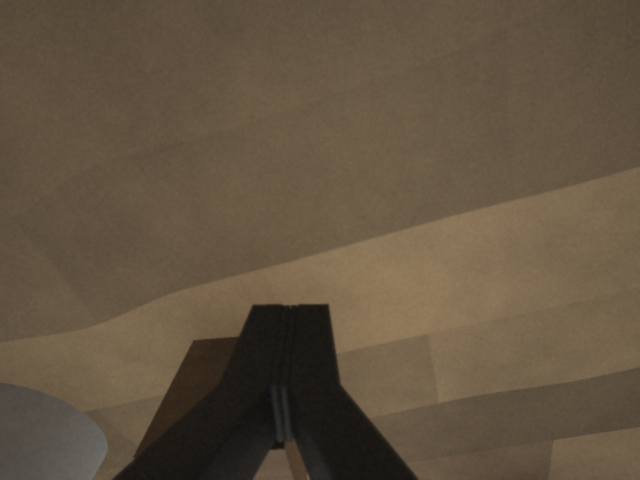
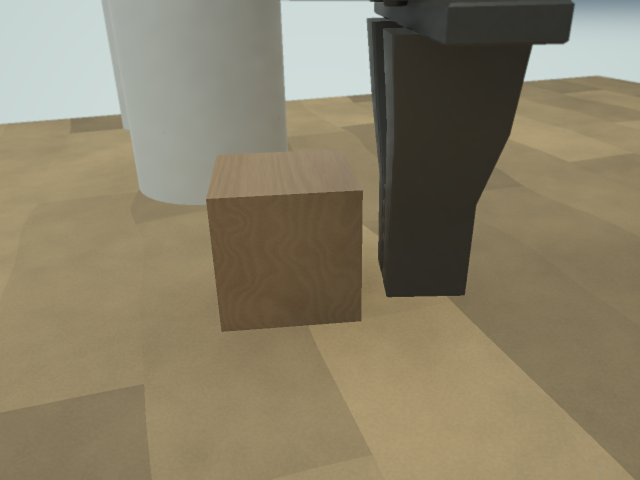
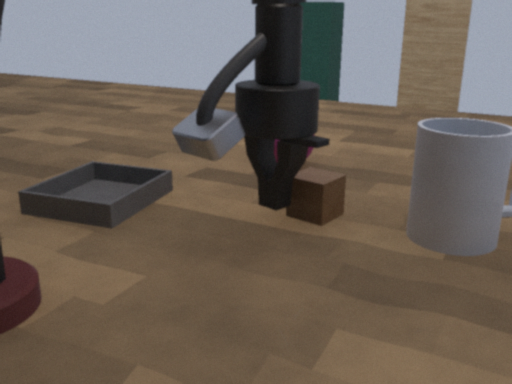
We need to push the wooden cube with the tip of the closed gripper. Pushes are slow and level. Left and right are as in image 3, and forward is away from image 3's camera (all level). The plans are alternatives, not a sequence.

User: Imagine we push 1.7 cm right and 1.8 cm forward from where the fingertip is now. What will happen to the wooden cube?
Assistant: It slides, and turns clockwise by about 20° (seen from above).

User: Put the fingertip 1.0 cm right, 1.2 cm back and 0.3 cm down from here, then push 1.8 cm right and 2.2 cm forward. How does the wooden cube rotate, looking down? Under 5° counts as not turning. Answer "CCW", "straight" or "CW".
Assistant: CW
